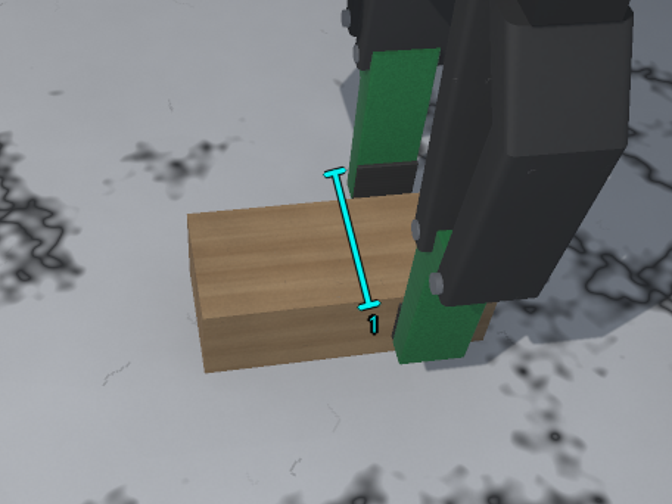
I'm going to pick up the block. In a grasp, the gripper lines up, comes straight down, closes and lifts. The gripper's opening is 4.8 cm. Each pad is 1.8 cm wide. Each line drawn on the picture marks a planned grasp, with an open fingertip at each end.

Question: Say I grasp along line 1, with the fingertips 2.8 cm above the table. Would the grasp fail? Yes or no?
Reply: Yes
